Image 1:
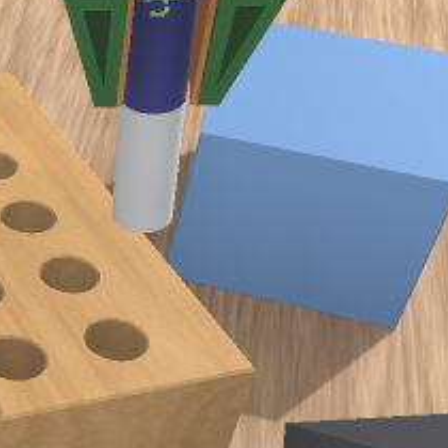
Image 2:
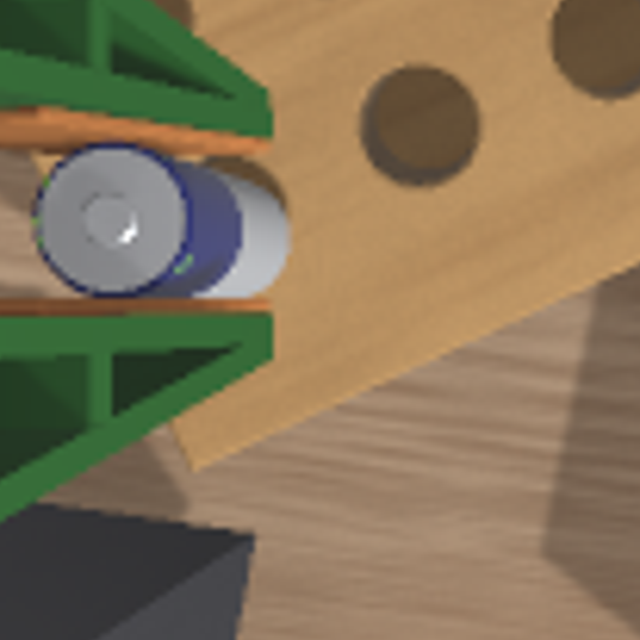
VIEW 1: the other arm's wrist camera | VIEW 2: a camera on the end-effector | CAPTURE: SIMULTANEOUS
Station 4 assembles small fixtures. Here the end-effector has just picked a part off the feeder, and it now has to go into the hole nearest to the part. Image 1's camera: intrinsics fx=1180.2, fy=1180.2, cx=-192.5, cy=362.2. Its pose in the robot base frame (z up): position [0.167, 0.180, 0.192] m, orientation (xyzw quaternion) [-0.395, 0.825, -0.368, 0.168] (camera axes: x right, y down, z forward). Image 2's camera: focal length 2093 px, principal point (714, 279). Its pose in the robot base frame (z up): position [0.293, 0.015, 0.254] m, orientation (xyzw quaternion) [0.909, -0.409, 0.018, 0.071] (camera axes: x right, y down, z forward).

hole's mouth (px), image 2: (224, 214)
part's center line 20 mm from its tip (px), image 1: (151, 119)
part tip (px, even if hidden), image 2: (229, 239)
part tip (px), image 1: (141, 216)
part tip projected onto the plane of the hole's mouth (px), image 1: (114, 325)
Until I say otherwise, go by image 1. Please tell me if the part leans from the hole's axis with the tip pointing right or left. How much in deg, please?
7° right
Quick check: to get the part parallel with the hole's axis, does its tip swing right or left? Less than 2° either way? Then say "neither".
left
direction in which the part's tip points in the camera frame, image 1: [0.11, 0.73, 0.68]
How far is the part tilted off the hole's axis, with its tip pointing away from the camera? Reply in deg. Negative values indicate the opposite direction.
3
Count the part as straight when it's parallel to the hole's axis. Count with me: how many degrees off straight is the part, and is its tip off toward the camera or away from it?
3 degrees, away from the camera.
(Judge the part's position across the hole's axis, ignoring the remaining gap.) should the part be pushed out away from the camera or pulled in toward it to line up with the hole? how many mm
pulled in toward the camera, 3.9 mm
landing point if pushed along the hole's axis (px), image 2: (265, 214)
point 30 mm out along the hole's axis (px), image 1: (148, 208)
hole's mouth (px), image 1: (115, 338)
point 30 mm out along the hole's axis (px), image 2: (174, 244)
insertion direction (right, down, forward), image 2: [-0.09, -0.11, 0.99]
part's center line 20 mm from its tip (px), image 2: (184, 231)
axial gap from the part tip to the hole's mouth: 25.5 mm
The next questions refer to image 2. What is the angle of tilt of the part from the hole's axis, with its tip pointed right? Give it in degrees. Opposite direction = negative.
2
